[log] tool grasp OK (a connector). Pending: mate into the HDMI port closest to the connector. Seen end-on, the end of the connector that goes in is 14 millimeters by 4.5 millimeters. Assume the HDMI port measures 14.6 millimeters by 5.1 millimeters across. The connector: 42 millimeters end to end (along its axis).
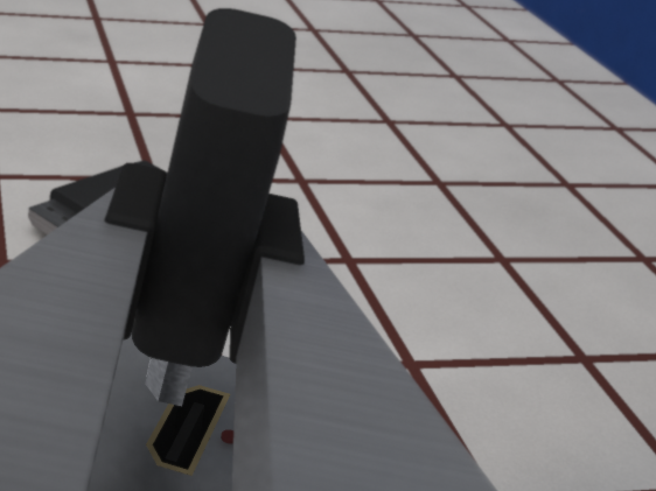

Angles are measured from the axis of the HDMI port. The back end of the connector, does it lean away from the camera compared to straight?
No

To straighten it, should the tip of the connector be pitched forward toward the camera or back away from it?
The tip should be pitched forward toward the camera.

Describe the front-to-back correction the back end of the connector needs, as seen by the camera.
Leaning away from the camera

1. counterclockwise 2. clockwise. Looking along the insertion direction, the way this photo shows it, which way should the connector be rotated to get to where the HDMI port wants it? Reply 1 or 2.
2

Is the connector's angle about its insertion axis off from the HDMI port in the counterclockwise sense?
Yes.

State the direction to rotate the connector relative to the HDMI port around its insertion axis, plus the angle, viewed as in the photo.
clockwise, 13°

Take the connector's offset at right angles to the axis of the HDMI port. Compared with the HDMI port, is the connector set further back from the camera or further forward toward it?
Further back

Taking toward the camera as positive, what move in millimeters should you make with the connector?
1 mm

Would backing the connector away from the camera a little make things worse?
Yes

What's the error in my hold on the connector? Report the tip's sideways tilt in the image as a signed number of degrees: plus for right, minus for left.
-5°

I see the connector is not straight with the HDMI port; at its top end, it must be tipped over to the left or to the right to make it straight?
It must be tipped to the left.

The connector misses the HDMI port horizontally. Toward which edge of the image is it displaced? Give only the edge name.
left
